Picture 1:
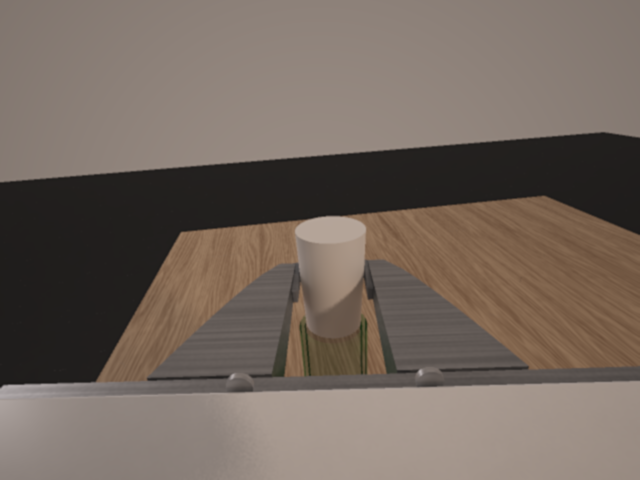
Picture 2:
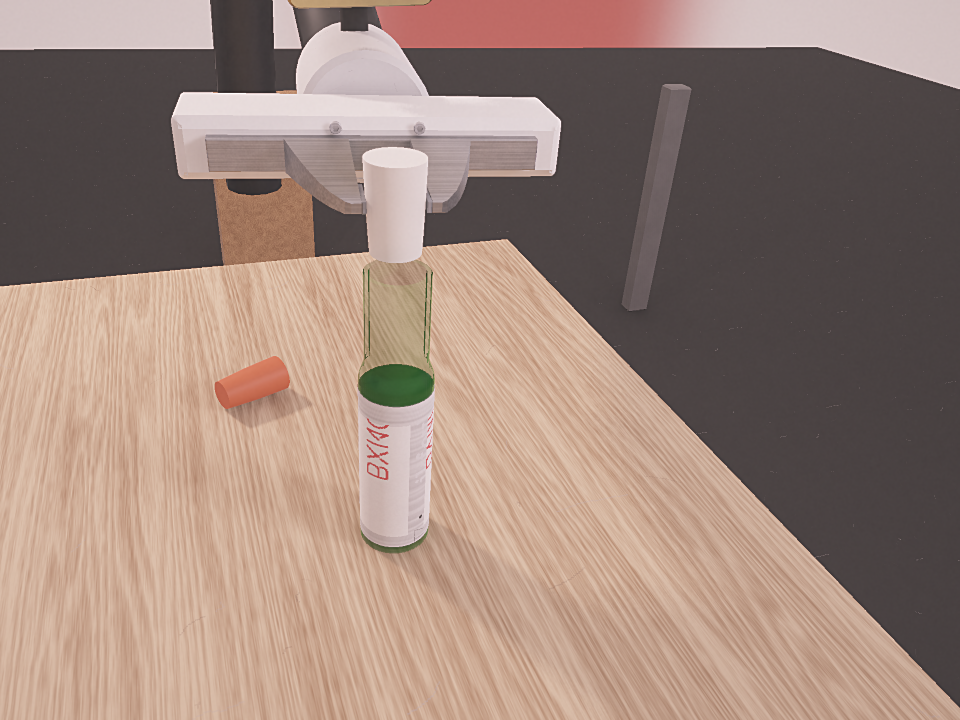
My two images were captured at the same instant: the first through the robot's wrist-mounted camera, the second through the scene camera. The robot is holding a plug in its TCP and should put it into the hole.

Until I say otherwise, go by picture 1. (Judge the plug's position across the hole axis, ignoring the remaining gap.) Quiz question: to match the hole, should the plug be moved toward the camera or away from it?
Away from it

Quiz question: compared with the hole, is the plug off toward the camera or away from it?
Toward it

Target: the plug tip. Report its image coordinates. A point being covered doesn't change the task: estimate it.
(333, 320)

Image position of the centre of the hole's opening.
(333, 324)

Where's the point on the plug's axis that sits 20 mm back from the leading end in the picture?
(331, 271)

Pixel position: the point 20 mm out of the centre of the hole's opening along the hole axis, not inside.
(330, 277)

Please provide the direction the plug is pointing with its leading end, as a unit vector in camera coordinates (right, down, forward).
[0.04, 0.91, 0.41]

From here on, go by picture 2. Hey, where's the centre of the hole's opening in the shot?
(397, 271)

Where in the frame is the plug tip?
(395, 251)

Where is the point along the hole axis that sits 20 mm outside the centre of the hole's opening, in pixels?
(398, 220)

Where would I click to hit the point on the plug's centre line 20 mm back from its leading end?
(395, 199)

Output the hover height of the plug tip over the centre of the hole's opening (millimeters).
5.6

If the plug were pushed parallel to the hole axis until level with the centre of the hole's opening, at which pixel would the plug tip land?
(395, 265)

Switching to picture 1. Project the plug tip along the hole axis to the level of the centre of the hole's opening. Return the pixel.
(334, 333)
